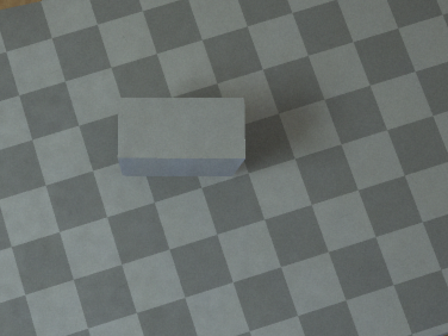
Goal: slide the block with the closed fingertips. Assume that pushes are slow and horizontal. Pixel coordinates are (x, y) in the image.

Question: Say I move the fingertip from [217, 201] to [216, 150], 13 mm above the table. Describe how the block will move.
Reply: It slides, and turns counterclockwise by about 20° (seen from above).
